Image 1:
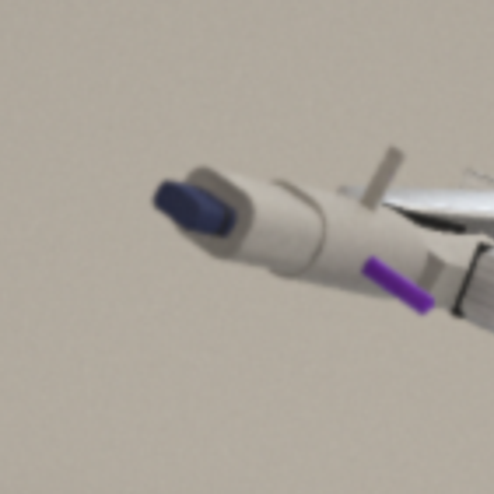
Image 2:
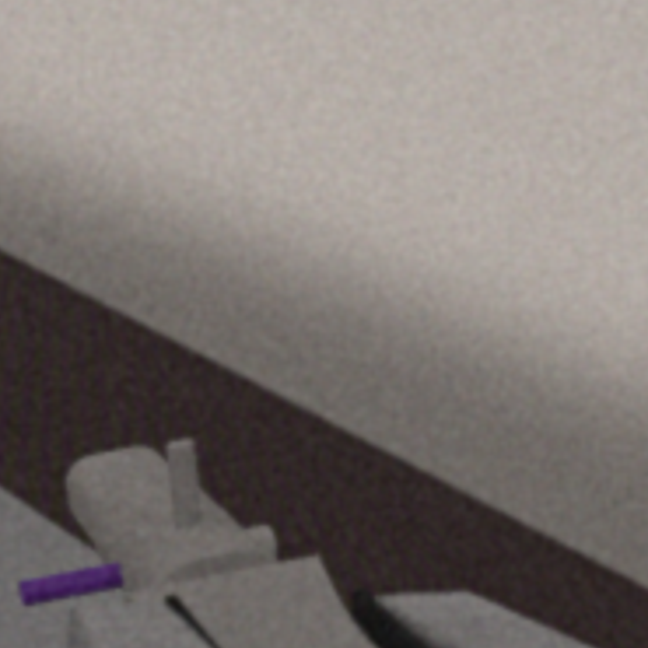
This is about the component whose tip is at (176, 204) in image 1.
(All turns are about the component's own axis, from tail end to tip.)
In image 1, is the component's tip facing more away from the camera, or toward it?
Toward
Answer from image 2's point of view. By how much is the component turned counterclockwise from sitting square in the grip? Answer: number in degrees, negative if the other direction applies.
+10
